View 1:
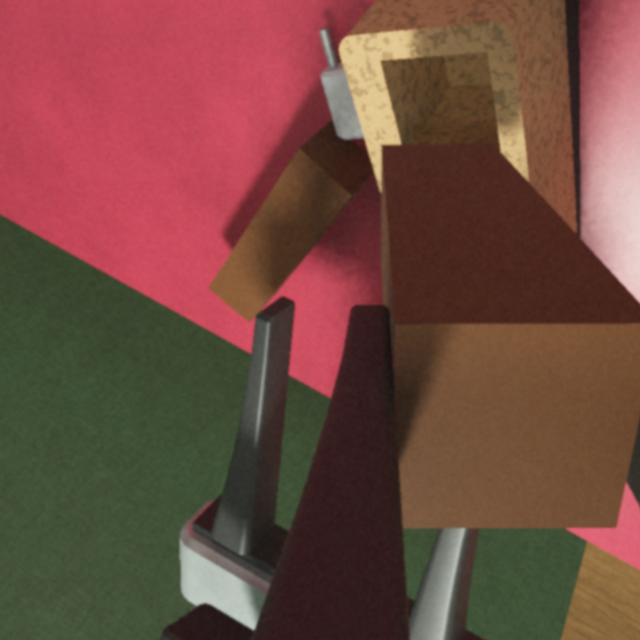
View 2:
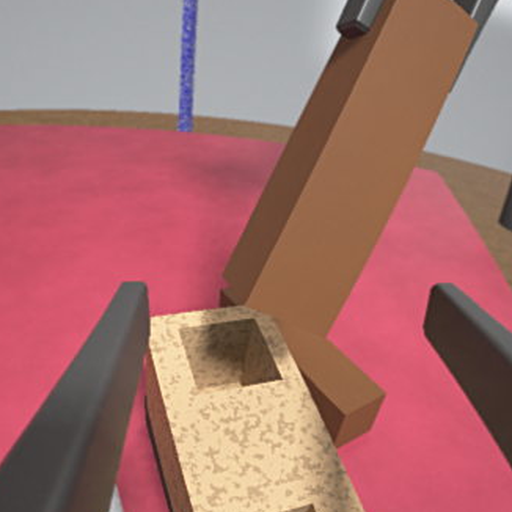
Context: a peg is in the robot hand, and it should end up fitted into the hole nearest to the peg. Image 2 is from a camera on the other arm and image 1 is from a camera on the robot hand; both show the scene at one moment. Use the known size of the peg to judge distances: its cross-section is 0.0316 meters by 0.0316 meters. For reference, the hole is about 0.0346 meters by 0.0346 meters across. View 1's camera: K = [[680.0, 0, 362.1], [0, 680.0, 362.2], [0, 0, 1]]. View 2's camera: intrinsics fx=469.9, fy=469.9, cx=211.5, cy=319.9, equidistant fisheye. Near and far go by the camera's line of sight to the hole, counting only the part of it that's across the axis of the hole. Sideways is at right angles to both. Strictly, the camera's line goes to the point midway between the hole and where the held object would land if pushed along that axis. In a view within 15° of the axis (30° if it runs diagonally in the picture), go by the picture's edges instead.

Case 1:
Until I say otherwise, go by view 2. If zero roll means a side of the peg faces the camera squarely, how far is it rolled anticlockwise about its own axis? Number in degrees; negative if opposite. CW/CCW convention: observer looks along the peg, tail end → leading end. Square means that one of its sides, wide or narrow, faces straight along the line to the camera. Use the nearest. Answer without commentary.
26
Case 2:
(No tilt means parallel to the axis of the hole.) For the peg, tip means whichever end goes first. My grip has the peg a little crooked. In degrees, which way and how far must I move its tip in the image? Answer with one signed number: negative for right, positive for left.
-14°
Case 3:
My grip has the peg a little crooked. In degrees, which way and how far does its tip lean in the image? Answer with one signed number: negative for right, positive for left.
14°
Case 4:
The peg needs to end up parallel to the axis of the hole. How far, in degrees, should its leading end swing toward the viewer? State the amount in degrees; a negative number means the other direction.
-31
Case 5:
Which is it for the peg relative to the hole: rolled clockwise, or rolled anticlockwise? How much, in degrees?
11° clockwise
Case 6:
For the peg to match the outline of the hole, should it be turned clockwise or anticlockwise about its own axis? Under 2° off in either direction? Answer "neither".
Anticlockwise
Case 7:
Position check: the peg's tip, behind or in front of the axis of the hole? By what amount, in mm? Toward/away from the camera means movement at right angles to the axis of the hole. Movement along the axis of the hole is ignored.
4.0 mm in front
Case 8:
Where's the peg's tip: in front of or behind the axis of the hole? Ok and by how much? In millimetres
4.0 mm in front
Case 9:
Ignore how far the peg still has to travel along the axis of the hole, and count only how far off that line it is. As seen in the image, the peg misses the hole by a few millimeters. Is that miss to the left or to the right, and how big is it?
To the right, 11.5 mm
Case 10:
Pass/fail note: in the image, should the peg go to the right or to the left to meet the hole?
To the left
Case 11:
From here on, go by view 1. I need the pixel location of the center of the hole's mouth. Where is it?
[442, 109]
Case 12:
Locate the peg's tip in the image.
[435, 200]
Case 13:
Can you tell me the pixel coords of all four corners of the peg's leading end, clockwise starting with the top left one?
[381, 144], [493, 143], [485, 251], [380, 252]
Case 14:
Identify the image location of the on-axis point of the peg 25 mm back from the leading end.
[443, 223]
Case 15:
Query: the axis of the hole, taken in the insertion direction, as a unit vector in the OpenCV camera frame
[0.39, -0.74, 0.54]
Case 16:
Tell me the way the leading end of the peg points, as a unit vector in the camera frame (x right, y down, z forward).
[0.01, -0.46, 0.89]
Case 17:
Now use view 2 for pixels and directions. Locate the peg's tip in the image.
[271, 305]
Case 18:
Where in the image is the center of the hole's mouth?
[229, 353]
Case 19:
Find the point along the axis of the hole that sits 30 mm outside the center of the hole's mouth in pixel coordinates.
[239, 300]
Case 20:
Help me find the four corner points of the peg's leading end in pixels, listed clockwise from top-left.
[221, 275], [292, 305], [325, 338], [244, 305]
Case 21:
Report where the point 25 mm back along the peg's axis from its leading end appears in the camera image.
[304, 241]
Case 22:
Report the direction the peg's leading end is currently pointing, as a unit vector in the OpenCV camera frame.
[-0.43, 0.86, 0.26]
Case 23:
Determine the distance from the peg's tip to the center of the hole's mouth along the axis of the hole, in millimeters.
34.5
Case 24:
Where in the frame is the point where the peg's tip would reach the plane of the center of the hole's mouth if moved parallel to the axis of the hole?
[255, 367]
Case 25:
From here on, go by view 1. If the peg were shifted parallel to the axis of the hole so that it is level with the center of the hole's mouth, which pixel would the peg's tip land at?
[471, 134]
